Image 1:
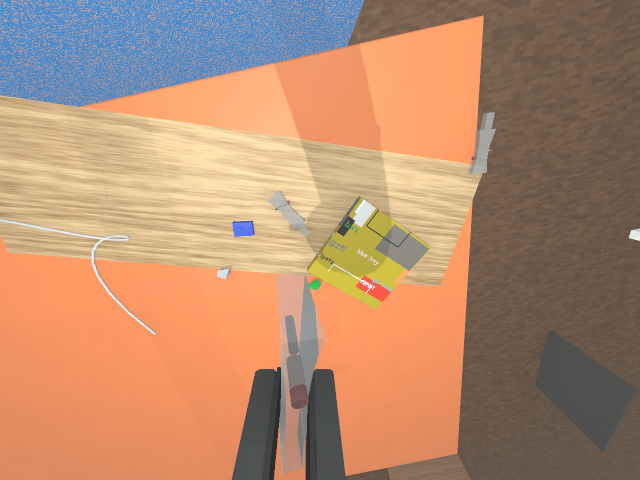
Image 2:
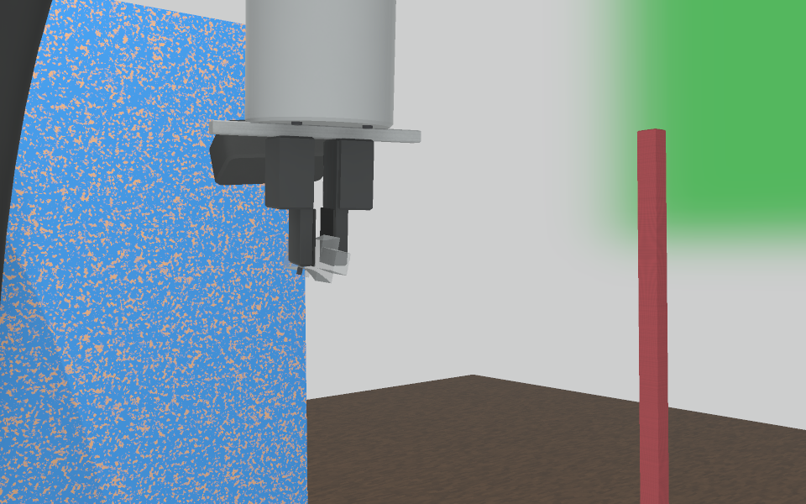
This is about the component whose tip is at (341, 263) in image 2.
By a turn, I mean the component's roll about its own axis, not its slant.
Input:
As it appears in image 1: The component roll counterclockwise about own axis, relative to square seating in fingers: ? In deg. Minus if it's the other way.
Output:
10
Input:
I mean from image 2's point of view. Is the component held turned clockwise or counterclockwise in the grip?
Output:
Clockwise
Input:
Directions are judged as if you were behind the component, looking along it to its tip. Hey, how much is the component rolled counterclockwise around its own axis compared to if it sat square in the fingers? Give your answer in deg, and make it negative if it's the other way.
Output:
10
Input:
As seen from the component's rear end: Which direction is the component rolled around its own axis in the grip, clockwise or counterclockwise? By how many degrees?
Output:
10° counterclockwise
